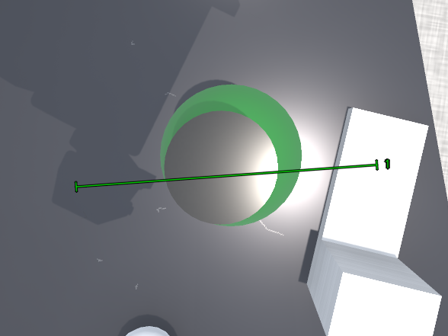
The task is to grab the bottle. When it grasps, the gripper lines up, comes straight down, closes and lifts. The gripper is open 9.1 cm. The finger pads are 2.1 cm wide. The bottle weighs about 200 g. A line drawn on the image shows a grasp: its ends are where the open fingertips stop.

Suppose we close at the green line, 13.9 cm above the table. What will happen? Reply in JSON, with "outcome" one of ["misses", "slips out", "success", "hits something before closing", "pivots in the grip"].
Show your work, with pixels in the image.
Open fingertips: (76, 186) and (376, 164)
Way in: clear.
The fingers overlap it by 2.1 cm from their tips.
Width at the pads: 2.7 cm
Once gripped, the pads press on it head-on.
Weight: about 200 g
Center of mass: (235, 149), 0.5 cm horizontally from the middle of where it's gripped
The pads can hold that.
Answer: {"outcome": "success"}
